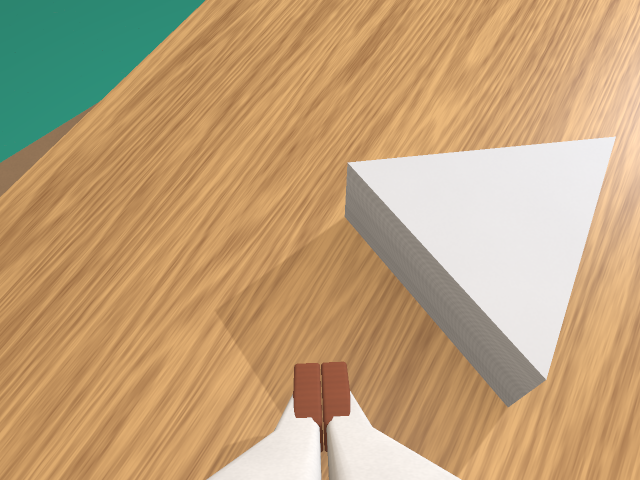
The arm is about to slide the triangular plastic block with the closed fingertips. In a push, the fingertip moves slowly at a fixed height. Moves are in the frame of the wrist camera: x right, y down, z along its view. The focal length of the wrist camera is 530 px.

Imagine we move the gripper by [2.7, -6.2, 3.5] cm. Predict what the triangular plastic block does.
It slides, and turns clockwise by about 20° (seen from above).

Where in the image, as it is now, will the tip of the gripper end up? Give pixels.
[401, 162]

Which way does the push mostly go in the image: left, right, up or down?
up

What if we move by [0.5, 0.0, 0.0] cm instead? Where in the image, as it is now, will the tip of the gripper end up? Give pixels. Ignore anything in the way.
[340, 375]

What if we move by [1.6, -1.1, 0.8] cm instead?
[376, 330]

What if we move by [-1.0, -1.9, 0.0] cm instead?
[282, 304]

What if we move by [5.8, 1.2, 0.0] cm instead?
[536, 419]

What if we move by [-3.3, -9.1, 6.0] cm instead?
[234, 95]

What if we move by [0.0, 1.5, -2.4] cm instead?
[321, 473]

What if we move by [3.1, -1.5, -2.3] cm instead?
[459, 335]
